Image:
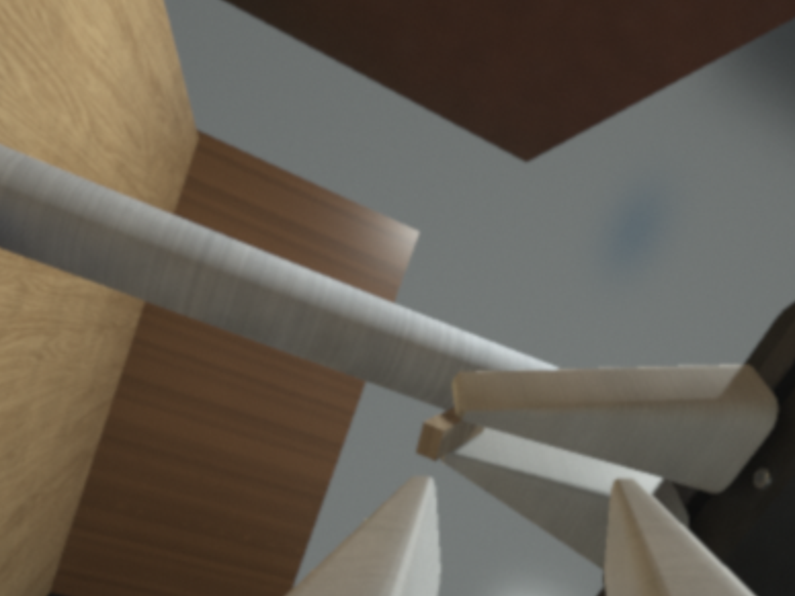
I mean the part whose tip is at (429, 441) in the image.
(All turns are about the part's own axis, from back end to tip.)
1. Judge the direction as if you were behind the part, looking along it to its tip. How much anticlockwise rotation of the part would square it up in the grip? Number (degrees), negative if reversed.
+11
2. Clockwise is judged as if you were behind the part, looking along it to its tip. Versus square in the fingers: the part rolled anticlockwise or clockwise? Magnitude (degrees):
clockwise, 11 degrees
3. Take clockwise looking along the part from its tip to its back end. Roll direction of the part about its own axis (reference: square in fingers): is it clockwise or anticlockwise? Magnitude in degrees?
anticlockwise, 11 degrees
